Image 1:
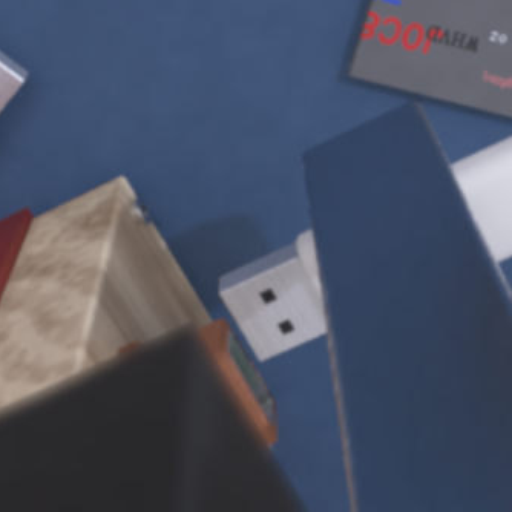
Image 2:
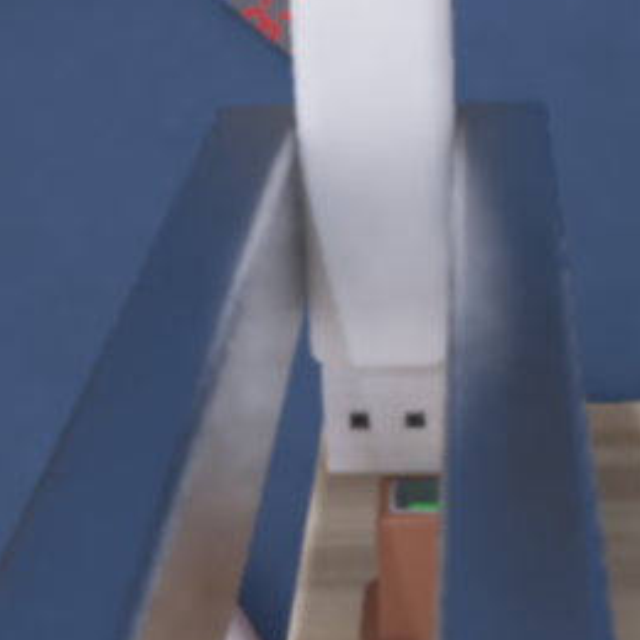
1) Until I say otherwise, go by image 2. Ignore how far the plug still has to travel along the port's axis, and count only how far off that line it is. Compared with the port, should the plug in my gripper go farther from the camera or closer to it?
It should go closer to the camera.
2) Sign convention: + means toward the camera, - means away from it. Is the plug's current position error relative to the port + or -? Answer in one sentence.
The error is -.
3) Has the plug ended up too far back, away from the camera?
Yes
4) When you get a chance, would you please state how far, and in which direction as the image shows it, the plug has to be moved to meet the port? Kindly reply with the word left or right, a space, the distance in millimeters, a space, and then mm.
right 6.5 mm
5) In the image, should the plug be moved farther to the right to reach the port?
Yes
